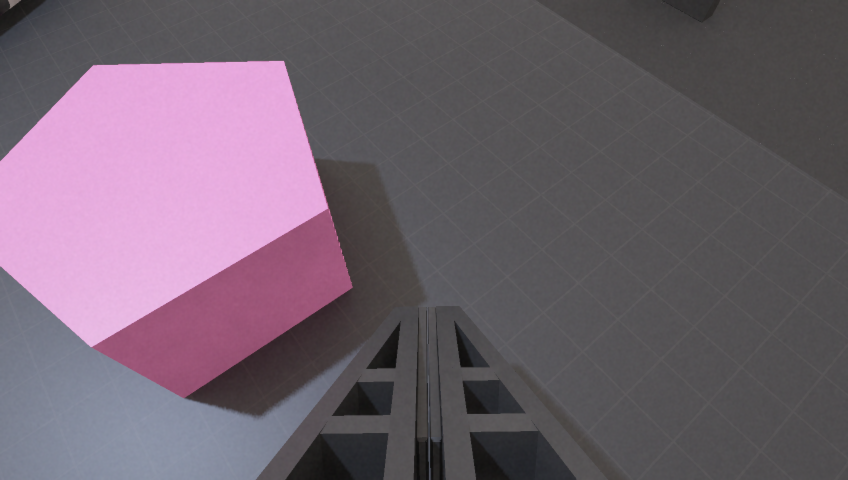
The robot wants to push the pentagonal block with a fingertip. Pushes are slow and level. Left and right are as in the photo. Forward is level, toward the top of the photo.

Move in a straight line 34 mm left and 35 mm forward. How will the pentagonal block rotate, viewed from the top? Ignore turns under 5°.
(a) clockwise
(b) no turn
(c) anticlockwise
c
